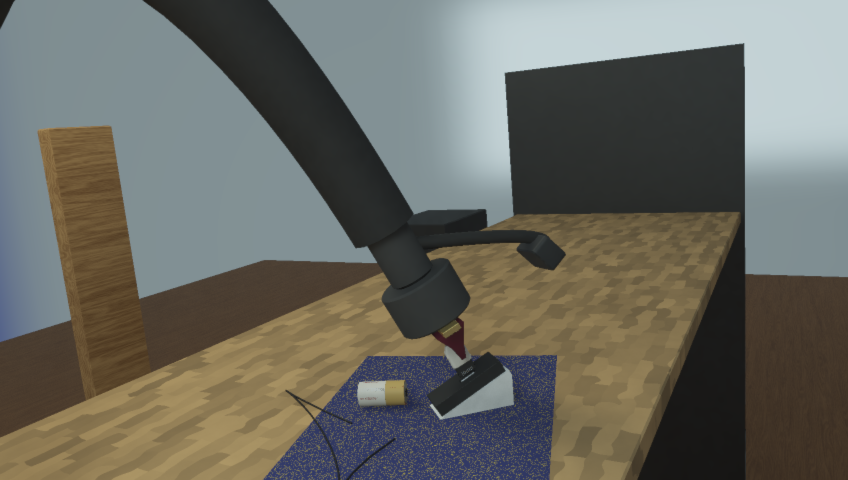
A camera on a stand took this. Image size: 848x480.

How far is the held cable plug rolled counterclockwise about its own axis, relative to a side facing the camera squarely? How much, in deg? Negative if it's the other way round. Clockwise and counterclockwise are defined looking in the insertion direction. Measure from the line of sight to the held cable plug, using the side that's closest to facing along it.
6.0

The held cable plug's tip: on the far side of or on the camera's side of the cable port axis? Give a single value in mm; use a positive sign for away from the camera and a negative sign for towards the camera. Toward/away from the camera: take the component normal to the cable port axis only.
2.8

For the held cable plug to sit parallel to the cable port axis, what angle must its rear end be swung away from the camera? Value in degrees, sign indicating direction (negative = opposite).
-5.7

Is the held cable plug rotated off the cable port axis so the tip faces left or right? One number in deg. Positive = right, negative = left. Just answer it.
-1.7
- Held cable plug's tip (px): (467, 371)
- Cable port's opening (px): (467, 376)
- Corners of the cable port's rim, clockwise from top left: (458, 380), (474, 369), (476, 371), (460, 382)
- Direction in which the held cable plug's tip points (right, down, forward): [0.49, 0.86, 0.16]
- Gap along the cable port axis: 2.5 mm
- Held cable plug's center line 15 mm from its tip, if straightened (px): (460, 360)
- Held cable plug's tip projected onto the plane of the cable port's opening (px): (468, 373)
